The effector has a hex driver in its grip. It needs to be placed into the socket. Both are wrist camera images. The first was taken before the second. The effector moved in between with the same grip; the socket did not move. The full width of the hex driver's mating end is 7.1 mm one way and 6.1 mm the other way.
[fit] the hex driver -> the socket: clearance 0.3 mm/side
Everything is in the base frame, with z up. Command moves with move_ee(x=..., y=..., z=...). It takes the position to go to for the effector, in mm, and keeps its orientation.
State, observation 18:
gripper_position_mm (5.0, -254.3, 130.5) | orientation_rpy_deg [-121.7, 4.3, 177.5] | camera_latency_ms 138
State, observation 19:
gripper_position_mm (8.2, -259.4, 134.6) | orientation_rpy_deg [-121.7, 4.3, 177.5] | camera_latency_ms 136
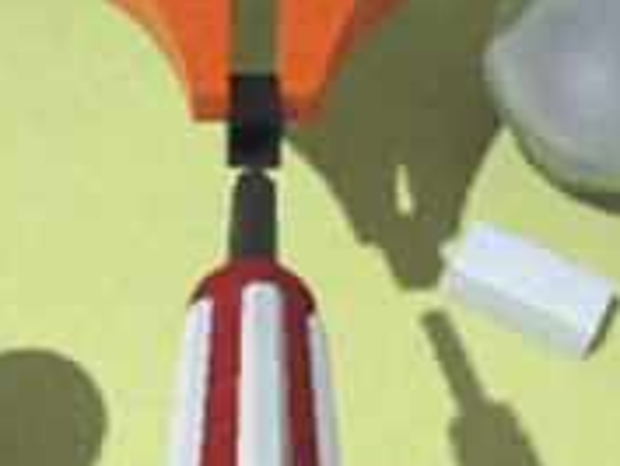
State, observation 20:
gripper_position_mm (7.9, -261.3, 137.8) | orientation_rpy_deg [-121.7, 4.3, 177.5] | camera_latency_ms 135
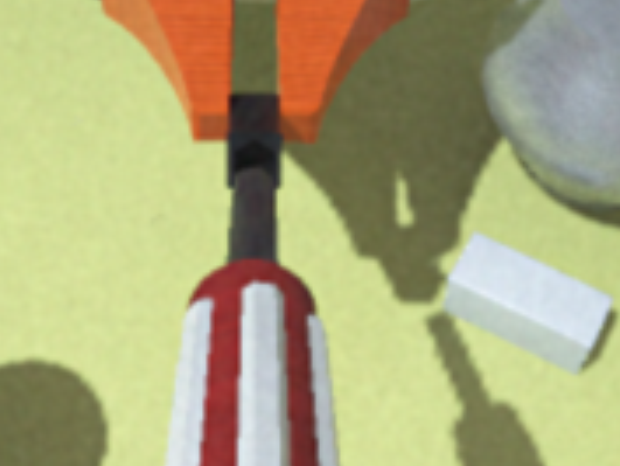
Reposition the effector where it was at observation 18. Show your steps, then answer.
Now at (7.9, -261.3, 137.8)
Move by (-2.9, 7.0, -7.3)
x: 7.9 - 2.9 = 5.0
y: -261.3 + 7.0 = -254.3
z: 137.8 - 7.3 = 130.5
Answer: move_ee(x=5.0, y=-254.3, z=130.5)
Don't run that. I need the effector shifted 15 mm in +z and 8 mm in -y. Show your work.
Now at (7.9, -261.3, 137.8)
Move by (0.0, -8.0, 15.0)
x: 7.9 + 0.0 = 7.9
y: -261.3 - 8.0 = -269.3
z: 137.8 + 15.0 = 152.8
Answer: move_ee(x=7.9, y=-269.3, z=152.8)
